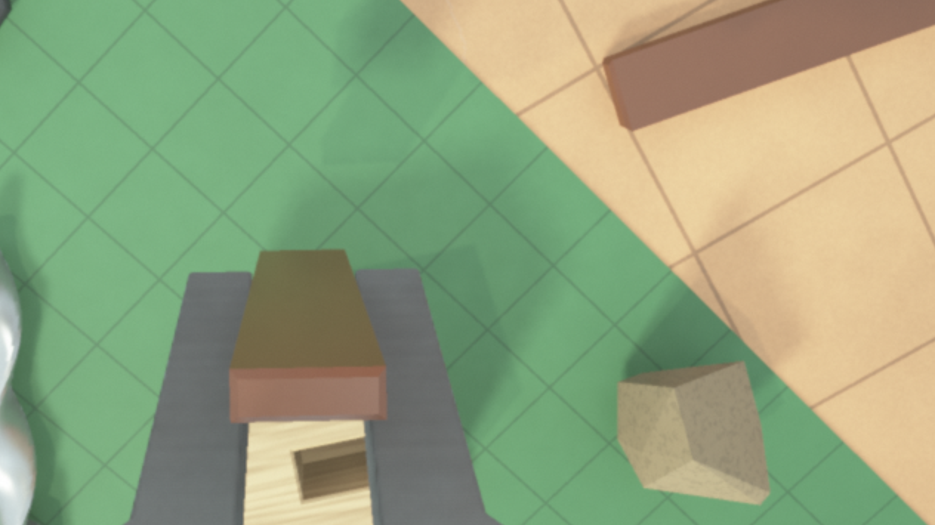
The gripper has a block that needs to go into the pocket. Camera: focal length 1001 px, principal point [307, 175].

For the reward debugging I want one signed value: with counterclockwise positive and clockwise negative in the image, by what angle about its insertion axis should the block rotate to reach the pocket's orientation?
11°
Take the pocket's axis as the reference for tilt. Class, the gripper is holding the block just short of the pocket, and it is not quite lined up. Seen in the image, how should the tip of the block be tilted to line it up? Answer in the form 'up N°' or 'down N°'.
down 4°
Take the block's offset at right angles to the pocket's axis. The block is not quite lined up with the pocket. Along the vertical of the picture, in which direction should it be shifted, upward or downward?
Downward
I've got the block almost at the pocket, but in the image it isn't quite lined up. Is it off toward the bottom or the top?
top
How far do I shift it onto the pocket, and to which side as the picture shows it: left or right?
8.4 mm to the right
